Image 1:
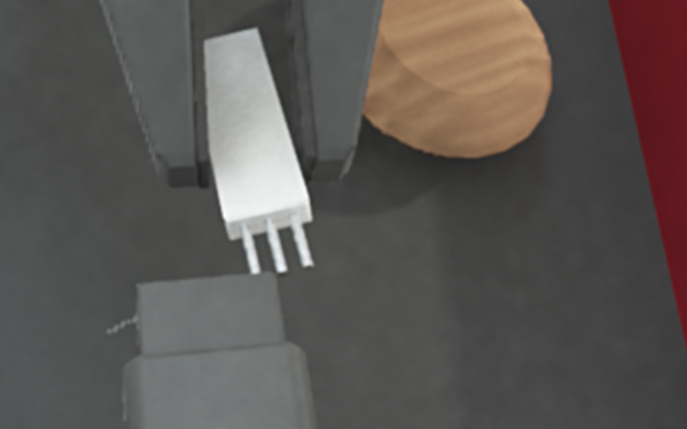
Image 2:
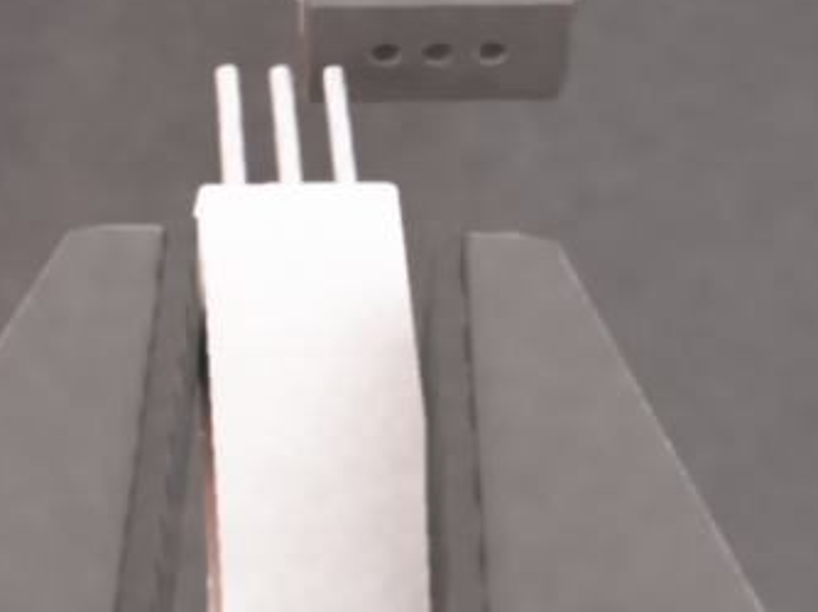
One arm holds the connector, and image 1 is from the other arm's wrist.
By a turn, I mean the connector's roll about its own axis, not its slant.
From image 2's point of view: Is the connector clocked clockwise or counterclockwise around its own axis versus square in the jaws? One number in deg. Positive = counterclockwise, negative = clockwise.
-8.8

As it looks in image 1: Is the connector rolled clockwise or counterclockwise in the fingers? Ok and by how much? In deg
8.8° counterclockwise

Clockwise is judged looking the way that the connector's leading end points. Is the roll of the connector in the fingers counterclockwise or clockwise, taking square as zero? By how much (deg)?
8.8° clockwise
